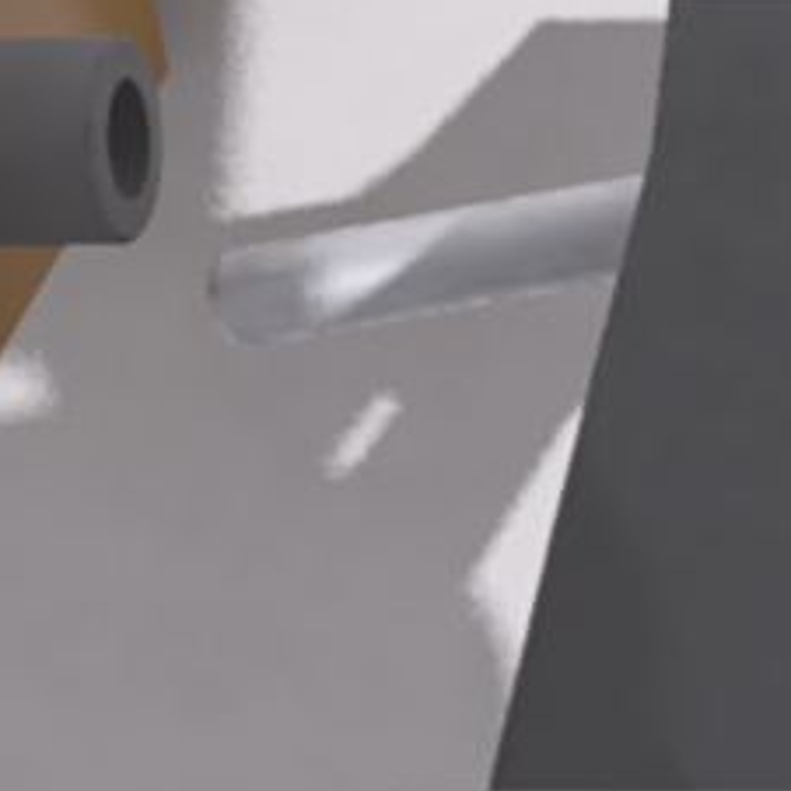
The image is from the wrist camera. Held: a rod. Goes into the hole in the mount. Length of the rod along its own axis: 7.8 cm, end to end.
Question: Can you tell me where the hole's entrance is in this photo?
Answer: [129, 139]
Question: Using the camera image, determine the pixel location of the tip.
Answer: [216, 302]
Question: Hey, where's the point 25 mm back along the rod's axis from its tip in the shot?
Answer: [548, 242]
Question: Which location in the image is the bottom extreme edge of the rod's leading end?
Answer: [222, 334]
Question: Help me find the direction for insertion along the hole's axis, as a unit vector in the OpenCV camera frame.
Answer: [-1.00, 0.02, 0.02]
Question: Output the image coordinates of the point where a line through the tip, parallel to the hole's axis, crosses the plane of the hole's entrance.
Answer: [188, 303]
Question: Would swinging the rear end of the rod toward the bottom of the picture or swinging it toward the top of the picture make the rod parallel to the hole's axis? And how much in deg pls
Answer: down, 9°
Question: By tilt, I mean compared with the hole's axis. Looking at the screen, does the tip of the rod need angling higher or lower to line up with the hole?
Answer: Higher
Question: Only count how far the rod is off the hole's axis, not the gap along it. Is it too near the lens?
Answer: No
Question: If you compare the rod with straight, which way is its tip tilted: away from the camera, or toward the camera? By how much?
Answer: Toward the camera, 3 degrees
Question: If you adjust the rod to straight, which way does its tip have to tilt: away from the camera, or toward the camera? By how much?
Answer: Away from the camera, 3 degrees
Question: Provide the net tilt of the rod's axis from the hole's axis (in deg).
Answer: 9°
